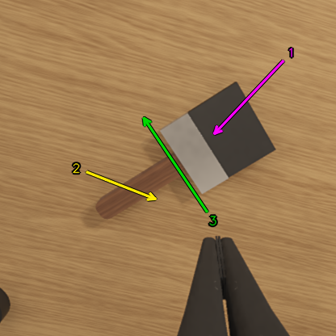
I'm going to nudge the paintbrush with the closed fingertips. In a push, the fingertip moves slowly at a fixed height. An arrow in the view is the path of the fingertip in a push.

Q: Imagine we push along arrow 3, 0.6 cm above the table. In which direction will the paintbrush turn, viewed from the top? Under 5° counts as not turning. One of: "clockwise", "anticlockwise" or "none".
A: clockwise
